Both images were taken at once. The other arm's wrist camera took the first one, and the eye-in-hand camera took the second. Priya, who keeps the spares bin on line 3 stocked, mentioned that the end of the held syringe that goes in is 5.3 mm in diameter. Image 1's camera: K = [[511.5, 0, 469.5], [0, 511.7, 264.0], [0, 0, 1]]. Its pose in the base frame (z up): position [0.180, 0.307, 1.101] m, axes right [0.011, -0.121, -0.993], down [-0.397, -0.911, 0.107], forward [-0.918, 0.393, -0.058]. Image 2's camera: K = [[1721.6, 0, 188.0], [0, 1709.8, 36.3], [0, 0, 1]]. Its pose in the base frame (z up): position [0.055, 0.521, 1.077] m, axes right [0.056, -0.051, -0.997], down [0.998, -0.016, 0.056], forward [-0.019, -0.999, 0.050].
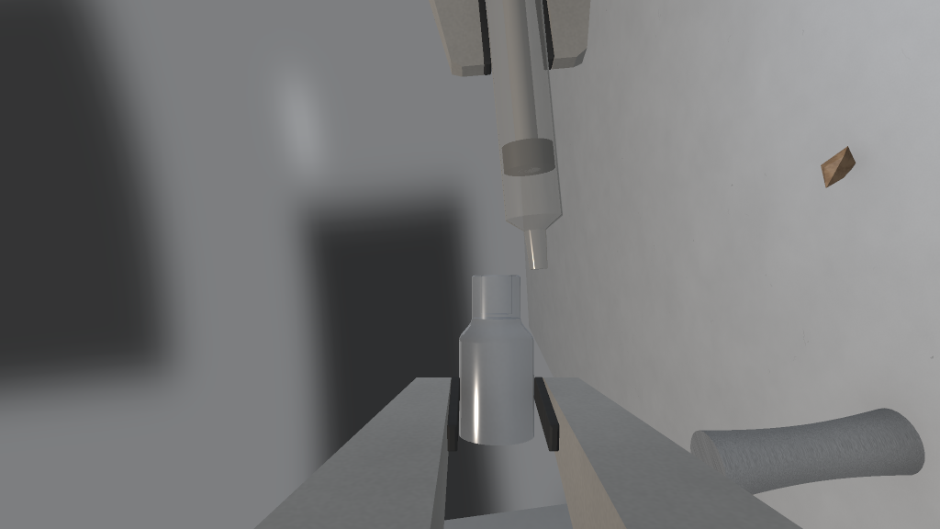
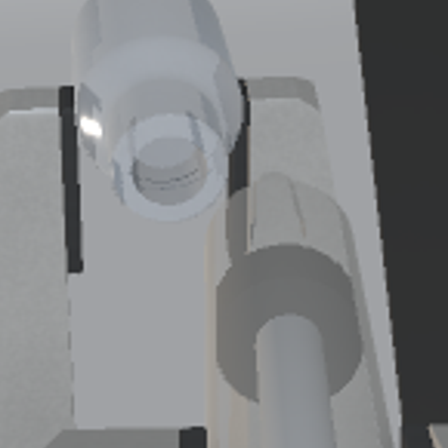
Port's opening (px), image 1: (496, 275)
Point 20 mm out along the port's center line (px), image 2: (186, 262)
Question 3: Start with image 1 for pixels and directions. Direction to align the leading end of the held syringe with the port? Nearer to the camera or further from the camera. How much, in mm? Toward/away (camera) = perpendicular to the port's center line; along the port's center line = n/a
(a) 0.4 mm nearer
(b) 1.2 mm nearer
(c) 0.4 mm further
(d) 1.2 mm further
d
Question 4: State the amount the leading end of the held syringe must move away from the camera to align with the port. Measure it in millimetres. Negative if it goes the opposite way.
1.2
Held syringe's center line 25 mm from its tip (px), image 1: (529, 165)
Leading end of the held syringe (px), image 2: (273, 191)
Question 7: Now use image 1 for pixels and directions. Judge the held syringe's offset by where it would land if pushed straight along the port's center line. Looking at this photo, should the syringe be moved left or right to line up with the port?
It should be moved left.
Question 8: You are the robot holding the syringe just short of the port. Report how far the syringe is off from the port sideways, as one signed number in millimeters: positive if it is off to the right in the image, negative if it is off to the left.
+10.2 mm
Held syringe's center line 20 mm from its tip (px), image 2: (283, 287)
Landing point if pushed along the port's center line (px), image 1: (538, 275)
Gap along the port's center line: 1.5 mm
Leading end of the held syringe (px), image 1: (538, 269)
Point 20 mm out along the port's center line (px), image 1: (495, 193)
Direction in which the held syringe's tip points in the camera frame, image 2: [0.01, -0.34, 0.94]
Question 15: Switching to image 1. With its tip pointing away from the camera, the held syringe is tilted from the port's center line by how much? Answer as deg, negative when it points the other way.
1
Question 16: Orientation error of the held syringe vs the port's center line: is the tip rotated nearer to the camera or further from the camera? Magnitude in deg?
Further, 1°
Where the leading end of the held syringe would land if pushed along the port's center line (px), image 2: (271, 185)
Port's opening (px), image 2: (169, 170)
